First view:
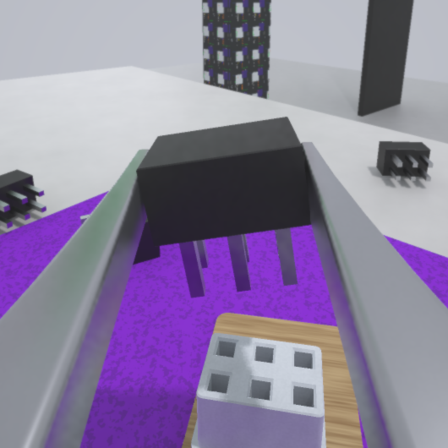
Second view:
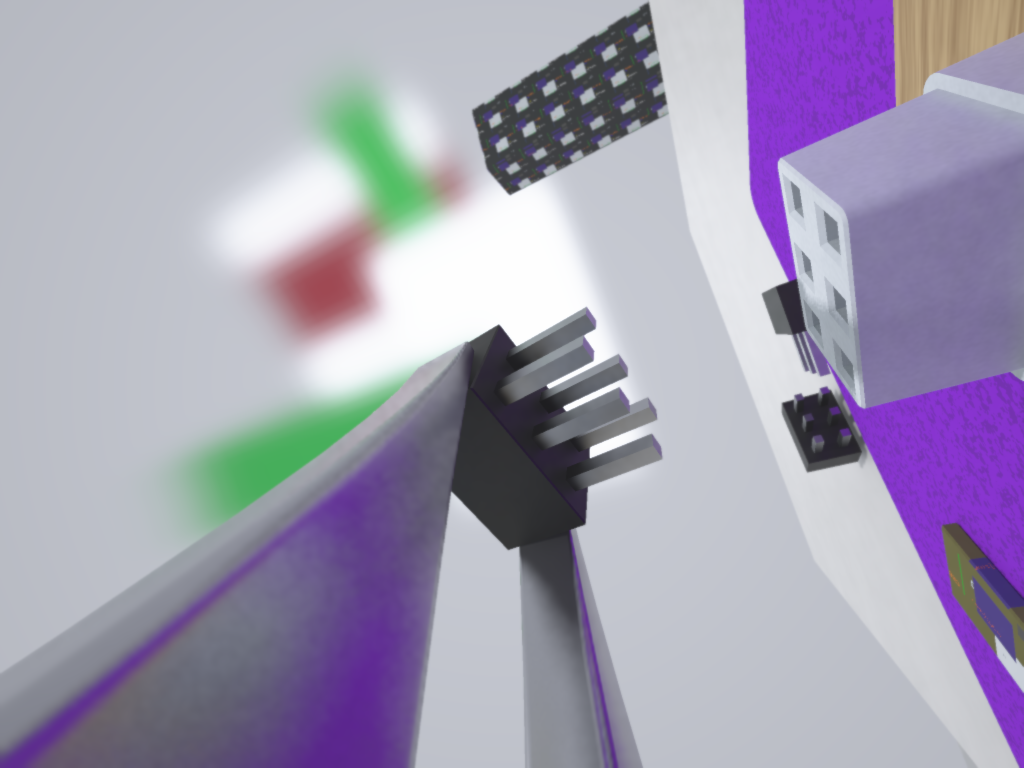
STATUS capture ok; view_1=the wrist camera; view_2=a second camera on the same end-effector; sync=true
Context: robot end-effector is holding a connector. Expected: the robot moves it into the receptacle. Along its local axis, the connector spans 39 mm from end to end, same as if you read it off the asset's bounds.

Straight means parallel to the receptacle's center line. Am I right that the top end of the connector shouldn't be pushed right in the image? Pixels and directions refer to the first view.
No

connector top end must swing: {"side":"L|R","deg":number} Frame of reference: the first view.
{"side":"R","deg":9}

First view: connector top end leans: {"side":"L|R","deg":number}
{"side":"L","deg":9}

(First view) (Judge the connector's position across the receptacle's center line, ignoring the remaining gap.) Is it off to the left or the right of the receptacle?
left

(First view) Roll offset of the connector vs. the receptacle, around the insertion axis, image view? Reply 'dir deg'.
ccw 9

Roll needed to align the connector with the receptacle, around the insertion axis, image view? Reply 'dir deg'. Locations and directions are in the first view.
cw 9

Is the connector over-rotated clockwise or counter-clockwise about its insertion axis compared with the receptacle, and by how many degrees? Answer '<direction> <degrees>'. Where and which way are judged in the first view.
counter-clockwise 9
